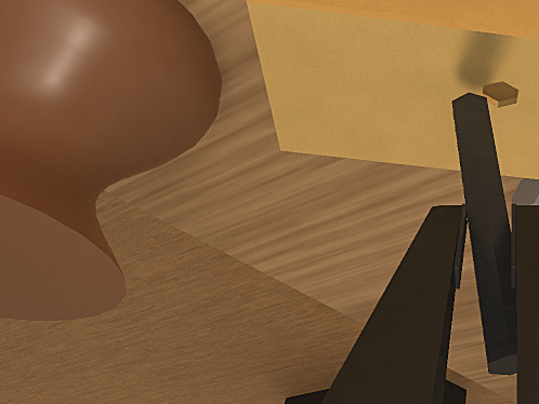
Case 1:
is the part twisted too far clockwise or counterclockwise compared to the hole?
counterclockwise
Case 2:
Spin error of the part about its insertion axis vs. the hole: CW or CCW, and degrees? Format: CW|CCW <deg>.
CCW 7
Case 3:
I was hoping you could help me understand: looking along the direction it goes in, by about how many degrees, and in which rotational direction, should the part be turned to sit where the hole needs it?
7° clockwise
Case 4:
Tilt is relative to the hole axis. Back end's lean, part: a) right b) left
a
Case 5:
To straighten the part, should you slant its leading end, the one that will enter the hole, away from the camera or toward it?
toward
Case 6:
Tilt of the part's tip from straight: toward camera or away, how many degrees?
Away, 3°
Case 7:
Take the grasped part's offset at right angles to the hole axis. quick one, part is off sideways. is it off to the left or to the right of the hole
to the left
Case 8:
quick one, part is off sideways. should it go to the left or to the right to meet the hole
to the right
